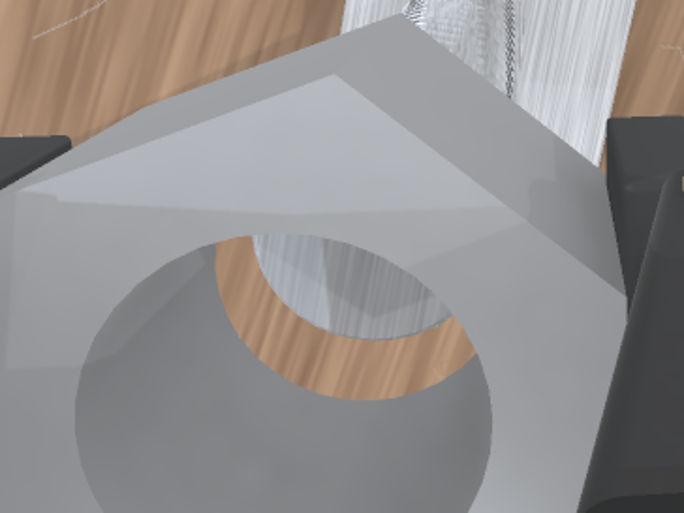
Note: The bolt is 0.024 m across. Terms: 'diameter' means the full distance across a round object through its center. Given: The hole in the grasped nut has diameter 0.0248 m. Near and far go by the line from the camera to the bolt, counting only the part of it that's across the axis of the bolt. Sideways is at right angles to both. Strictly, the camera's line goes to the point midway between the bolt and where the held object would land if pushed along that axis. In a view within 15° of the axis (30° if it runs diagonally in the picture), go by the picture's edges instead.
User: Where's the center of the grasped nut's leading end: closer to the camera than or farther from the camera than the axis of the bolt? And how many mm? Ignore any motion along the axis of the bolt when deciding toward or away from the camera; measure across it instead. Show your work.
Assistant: Leading end at (364, 266), bolt at (373, 234)
Gap along the axis ≈ 8.3 mm
Pushed straight on, it lands at (383, 221)
Its miss has a component of 15.6 px closer to the camera
Scale that way ≈ 9.91 px/mm
Offset = 15.6 / 9.91 = 1.6 mm
Answer: closer, 1.6 mm
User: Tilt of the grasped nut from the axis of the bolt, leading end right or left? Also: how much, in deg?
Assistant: right, 1 degree
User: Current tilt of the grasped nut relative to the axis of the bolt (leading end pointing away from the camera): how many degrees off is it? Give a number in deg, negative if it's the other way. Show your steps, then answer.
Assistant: If it were straight, the grasped nut would be seen about 31° from end-on
It's seen about 29° from end-on
Its back end leans 31 - 29 = 2° closer to the camera, so its leading end points farther from the camera
Answer: 2
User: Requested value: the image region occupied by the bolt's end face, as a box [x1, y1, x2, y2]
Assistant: [256, 125, 488, 338]
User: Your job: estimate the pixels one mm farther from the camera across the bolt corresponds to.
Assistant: 9.9
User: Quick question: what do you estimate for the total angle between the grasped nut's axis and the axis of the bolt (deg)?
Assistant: 2 degrees
